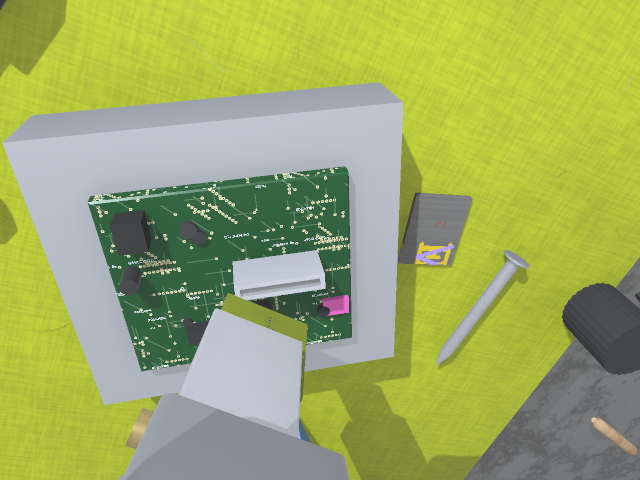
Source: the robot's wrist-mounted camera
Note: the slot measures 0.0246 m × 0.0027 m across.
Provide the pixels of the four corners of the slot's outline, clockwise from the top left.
(239, 290), (320, 278), (320, 285), (240, 297)

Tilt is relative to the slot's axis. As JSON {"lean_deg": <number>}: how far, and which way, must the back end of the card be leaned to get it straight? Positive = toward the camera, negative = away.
{"lean_deg": -10.1}

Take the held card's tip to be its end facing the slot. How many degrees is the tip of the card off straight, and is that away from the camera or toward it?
10.1°, away from the camera

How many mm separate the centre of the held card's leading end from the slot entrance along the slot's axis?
12.6 mm

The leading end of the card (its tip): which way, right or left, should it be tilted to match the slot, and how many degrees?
Left, 9.9°

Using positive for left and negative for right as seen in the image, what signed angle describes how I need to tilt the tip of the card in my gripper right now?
9.9°

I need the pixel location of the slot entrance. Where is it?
(280, 287)

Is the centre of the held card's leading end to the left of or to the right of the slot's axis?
left

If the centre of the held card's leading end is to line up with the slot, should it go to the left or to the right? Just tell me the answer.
right

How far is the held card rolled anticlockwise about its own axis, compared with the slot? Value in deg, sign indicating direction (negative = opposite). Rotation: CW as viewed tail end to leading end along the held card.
-28.0

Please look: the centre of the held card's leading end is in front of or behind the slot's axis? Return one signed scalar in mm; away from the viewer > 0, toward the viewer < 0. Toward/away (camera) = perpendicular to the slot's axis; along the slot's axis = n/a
-2.0

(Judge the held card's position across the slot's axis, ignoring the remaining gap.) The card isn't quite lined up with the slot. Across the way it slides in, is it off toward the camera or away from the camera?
toward

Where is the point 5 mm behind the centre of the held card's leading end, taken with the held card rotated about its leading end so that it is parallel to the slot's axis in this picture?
(268, 322)

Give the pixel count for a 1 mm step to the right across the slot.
3.3

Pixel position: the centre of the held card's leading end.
(266, 311)

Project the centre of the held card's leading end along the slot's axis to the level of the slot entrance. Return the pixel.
(263, 285)

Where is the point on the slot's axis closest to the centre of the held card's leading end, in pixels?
(285, 313)
